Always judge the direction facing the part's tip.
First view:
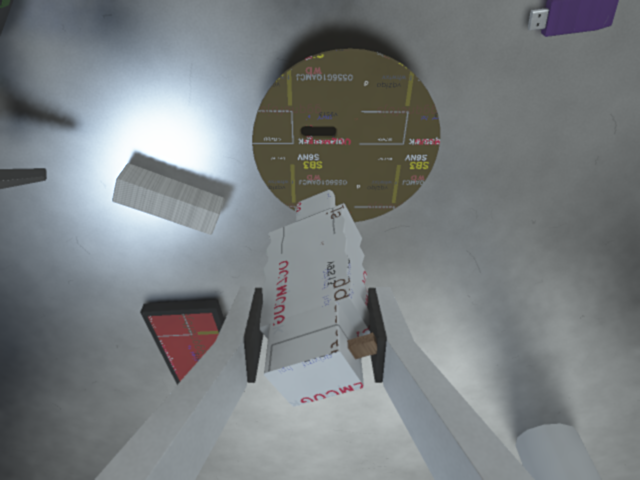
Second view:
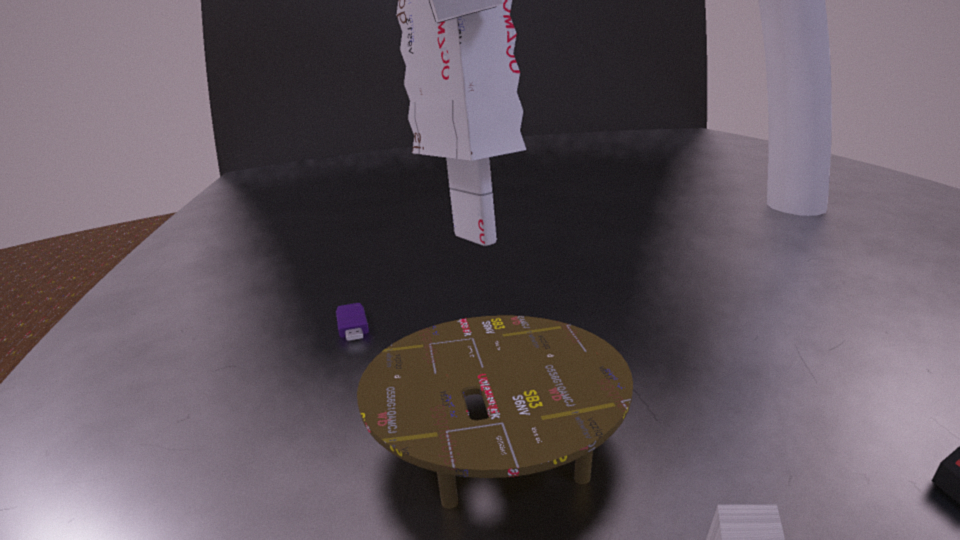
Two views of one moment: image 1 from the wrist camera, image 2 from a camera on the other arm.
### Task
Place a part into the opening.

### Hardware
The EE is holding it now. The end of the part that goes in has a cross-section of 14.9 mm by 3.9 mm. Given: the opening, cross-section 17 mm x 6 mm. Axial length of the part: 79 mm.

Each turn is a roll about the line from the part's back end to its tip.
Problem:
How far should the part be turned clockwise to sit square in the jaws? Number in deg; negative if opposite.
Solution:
-25
